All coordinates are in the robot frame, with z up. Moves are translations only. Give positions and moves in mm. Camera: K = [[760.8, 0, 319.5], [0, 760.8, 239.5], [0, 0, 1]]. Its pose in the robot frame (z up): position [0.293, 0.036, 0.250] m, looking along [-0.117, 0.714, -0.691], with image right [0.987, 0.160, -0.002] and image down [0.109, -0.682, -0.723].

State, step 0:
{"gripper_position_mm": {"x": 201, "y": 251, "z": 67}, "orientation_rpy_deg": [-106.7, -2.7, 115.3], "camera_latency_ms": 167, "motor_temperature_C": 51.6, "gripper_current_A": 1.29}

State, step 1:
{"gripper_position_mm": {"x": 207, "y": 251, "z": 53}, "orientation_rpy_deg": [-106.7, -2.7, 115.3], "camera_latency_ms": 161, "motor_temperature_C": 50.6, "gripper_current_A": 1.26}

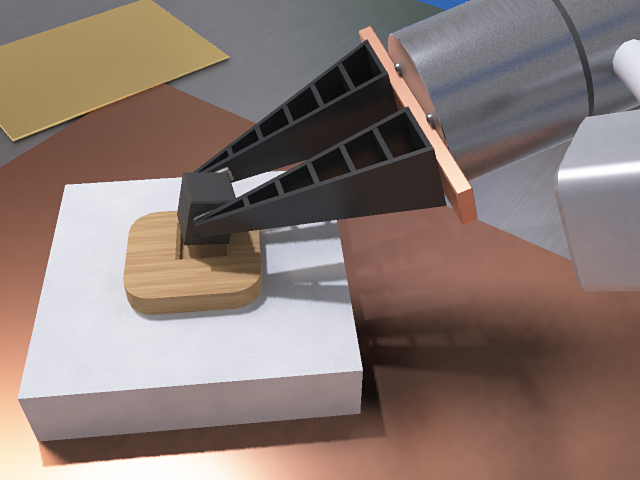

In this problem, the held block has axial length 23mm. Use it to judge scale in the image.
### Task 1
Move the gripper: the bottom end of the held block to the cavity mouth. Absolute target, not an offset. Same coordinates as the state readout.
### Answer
{"x": 208, "y": 249, "z": 51}
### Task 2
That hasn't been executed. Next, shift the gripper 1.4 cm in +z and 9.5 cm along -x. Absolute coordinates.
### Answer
{"x": 112, "y": 251, "z": 67}
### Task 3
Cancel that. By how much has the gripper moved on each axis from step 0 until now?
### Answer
{"x": 6, "y": 0, "z": -14}
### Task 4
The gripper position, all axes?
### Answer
{"x": 207, "y": 251, "z": 53}
